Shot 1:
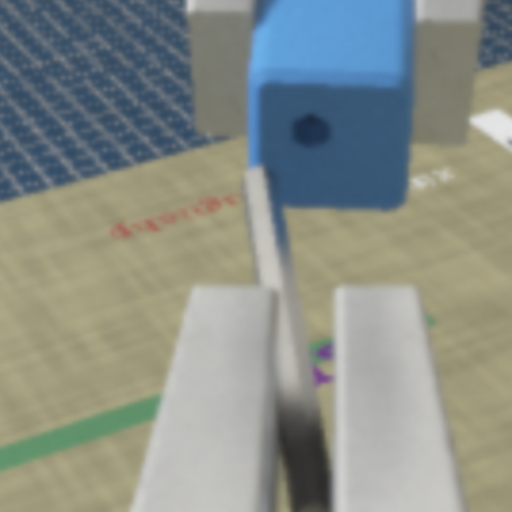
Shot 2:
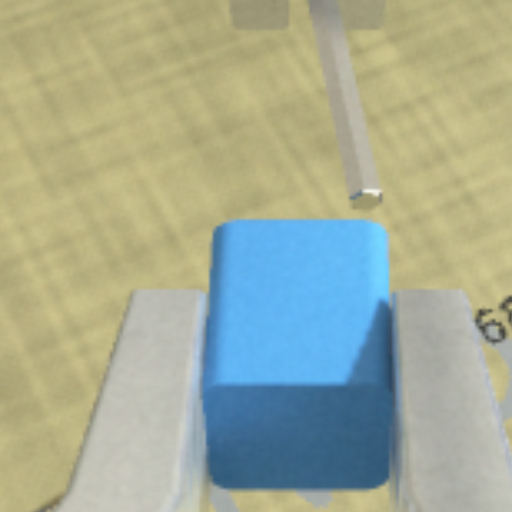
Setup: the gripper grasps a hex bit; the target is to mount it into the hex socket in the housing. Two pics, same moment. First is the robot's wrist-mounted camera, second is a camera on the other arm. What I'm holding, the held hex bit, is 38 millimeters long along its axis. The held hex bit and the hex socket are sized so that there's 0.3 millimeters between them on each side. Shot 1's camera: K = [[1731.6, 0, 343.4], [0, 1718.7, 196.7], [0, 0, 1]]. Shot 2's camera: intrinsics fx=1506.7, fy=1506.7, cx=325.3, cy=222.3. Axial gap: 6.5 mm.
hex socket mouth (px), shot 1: (310, 131)
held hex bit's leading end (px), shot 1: (258, 179)
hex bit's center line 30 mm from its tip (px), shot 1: (300, 429)
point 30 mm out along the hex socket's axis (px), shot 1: (292, 381)
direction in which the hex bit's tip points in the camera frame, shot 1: [-0.13, -0.56, 0.82]
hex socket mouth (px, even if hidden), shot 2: (320, 259)
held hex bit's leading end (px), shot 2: (366, 201)
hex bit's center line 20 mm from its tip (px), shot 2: (329, 31)
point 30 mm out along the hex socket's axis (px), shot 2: (320, 11)
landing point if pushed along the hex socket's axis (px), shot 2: (368, 262)
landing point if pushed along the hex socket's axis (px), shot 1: (264, 133)
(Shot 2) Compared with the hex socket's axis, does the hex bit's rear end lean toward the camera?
yes
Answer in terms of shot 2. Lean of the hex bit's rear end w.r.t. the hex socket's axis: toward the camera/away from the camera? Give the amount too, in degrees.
toward, 3.6°
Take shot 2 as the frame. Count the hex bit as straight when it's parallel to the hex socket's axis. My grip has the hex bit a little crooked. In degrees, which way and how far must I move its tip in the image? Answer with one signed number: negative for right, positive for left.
8.9°
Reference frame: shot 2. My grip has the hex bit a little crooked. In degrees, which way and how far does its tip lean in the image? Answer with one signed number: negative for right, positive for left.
-8.9°
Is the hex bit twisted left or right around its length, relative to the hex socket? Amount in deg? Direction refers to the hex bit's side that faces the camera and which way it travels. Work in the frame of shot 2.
Unclear from this view: somewhere between 31.0° left and 1.0° left. I'd look again from closer, or from another side.
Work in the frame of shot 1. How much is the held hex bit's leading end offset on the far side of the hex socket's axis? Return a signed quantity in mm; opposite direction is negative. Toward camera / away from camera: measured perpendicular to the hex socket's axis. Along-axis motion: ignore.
0.6
